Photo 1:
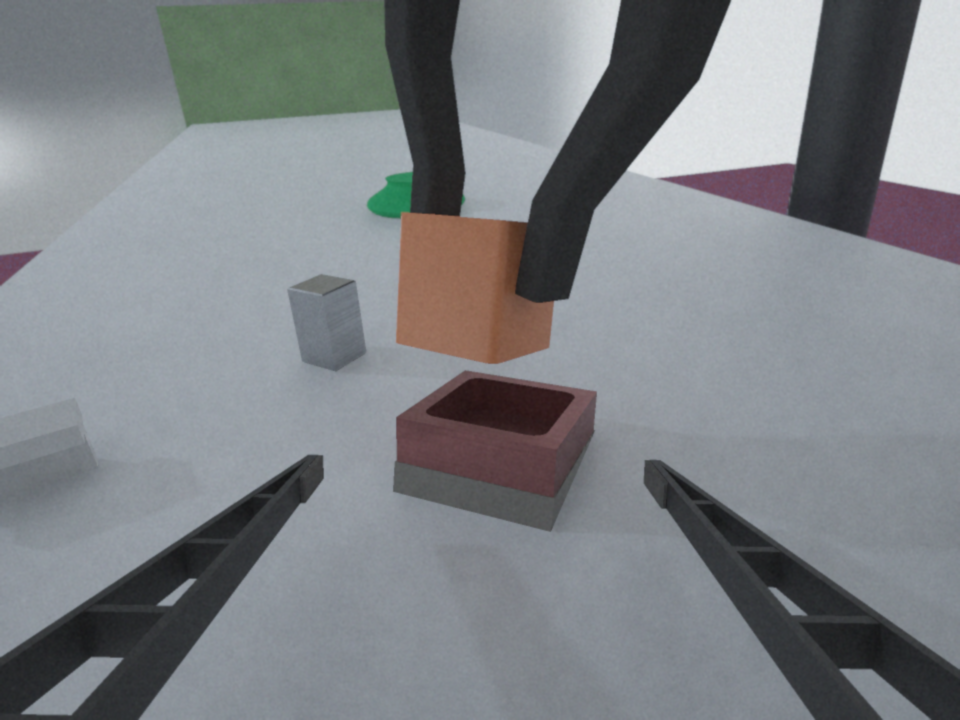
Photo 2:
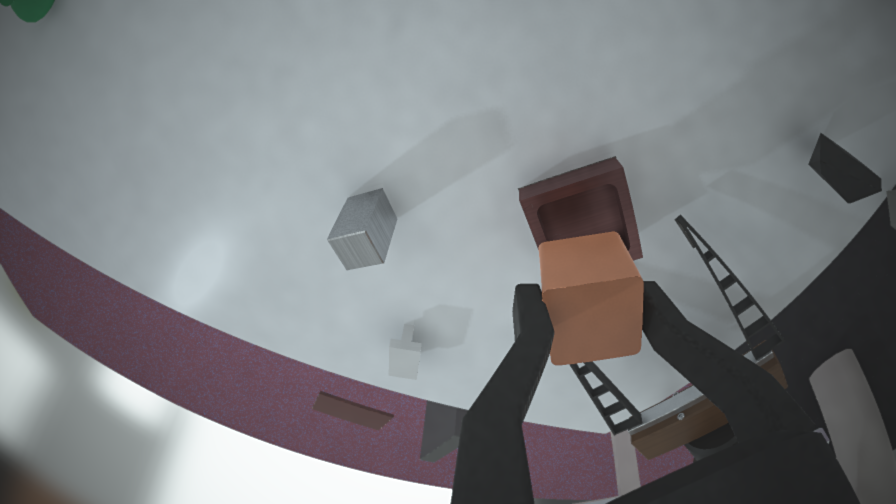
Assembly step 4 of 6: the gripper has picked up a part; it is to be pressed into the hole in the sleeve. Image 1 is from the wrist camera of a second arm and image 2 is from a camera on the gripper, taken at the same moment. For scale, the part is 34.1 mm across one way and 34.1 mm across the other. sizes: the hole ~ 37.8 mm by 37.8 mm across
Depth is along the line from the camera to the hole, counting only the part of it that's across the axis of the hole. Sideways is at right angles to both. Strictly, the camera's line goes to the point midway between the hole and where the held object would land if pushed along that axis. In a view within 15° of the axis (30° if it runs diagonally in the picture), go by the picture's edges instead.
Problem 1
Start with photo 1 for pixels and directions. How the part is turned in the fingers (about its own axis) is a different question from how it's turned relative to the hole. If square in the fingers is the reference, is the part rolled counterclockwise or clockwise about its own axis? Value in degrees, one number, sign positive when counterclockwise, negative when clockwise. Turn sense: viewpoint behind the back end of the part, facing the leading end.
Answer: 15

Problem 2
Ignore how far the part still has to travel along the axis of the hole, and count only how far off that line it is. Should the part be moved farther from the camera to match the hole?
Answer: Yes

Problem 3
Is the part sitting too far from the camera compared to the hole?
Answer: No

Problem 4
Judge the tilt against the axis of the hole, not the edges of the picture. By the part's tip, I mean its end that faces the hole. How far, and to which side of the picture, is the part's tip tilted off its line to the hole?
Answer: 3° to the left

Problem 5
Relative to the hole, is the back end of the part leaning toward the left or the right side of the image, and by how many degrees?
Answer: Toward the right side, 3 degrees

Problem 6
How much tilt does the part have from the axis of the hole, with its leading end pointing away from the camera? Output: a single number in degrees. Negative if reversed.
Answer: -4

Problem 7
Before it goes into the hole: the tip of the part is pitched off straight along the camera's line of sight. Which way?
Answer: Toward the lens

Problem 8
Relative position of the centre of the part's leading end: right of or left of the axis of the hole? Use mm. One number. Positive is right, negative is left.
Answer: -9.2

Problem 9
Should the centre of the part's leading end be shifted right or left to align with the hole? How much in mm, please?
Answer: 9.2 mm right

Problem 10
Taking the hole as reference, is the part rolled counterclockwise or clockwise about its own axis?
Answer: clockwise

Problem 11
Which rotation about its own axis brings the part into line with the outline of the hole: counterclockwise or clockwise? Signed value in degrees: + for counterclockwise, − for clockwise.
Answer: 10
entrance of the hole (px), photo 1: (503, 403)
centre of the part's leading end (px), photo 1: (474, 344)
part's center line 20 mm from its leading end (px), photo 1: (479, 276)
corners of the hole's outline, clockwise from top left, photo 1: (420, 414), (472, 376), (578, 393), (543, 438)
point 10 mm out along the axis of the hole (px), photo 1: (504, 372)
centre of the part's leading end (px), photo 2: (582, 273)
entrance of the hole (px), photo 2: (585, 230)
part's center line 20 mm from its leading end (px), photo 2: (589, 299)
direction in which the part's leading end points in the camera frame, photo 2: [0.18, -0.44, 0.88]
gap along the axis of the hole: 19.9 mm
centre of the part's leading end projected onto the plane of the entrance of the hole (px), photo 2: (576, 248)
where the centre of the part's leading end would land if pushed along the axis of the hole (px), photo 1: (473, 408)

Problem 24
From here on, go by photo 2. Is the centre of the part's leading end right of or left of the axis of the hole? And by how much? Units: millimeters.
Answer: 6.7 mm left

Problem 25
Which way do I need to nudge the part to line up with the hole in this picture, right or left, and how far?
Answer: Right, 6.7 mm
